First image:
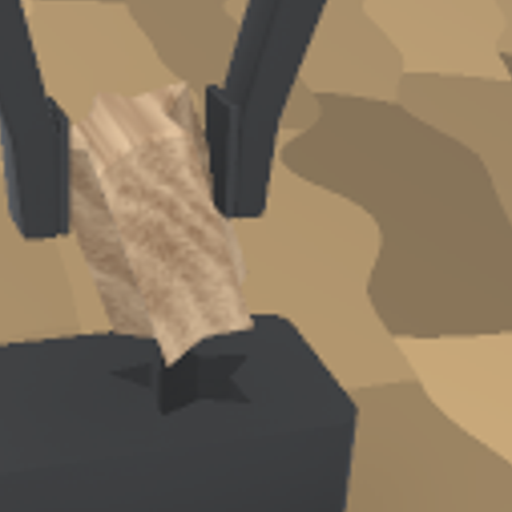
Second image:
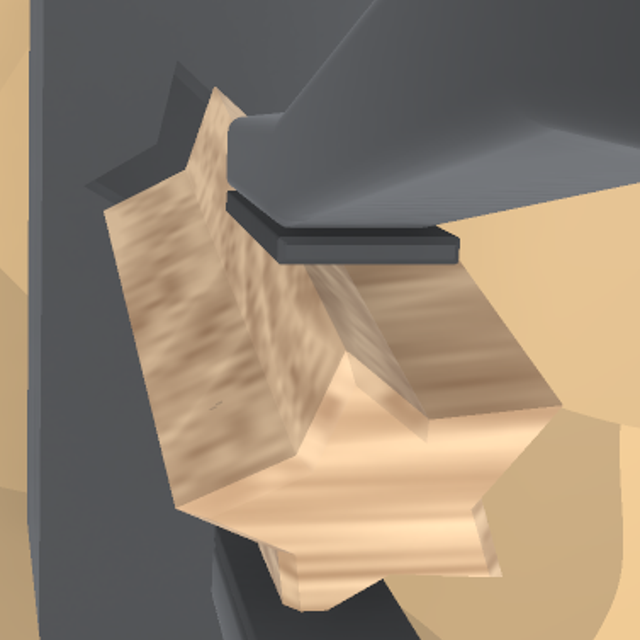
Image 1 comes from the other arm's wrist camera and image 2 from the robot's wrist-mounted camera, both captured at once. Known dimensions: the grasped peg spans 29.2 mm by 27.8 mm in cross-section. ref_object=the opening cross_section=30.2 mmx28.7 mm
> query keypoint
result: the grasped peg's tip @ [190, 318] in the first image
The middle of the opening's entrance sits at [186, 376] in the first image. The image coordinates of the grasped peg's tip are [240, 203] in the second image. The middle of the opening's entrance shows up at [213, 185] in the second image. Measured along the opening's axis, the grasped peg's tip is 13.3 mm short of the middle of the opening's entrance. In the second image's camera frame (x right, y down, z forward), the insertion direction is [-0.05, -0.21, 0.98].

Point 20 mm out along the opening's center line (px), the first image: [192, 288]
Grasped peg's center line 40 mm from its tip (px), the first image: [131, 150]
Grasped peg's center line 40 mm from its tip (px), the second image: [352, 452]
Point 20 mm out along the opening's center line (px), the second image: [252, 213]
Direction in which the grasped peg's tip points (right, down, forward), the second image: [-0.07, -0.54, 0.84]
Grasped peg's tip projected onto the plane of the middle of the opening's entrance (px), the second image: [215, 185]
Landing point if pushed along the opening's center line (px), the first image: [187, 377]

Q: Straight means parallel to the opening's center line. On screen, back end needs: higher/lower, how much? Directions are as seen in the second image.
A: Higher, 20.6°

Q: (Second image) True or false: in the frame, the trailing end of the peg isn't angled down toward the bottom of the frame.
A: False

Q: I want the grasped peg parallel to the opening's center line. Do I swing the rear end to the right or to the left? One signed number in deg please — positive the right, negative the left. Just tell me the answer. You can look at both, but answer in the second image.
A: -1.2

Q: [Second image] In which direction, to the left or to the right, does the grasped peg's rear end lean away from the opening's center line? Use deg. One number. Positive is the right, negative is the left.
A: 1.2

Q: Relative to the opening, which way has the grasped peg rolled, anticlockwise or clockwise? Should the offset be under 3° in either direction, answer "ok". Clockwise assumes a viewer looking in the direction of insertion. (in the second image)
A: ok

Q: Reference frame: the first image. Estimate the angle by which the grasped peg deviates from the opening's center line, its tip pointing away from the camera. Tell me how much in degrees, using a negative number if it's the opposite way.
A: 8.9

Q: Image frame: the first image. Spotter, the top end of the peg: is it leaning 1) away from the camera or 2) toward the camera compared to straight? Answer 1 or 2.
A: 2
